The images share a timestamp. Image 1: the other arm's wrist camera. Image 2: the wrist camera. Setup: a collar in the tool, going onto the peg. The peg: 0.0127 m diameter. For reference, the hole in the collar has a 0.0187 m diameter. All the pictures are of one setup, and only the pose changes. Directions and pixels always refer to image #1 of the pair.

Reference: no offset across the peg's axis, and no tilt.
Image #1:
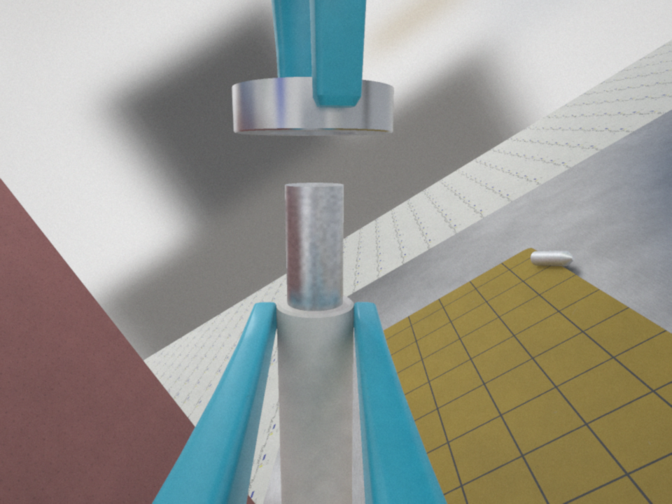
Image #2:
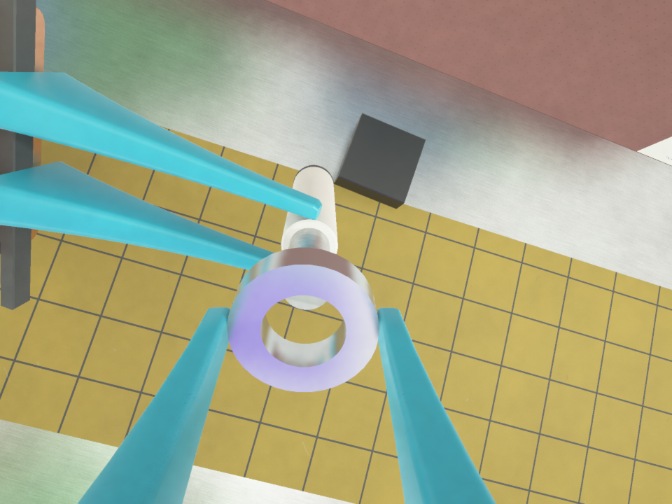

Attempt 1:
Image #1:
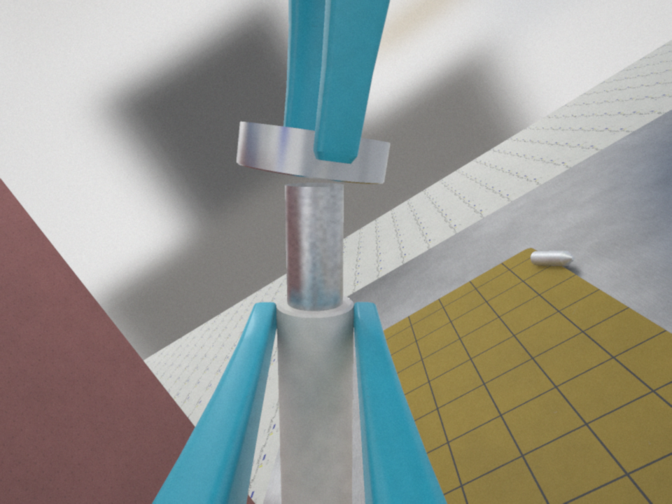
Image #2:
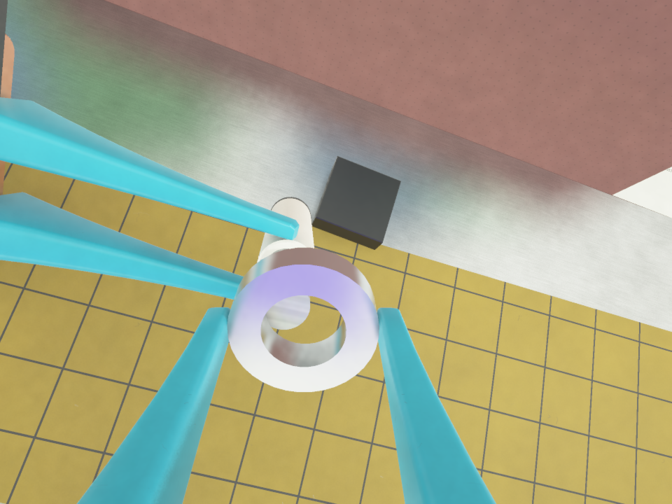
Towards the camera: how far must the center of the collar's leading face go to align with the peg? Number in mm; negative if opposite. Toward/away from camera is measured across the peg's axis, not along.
5.0
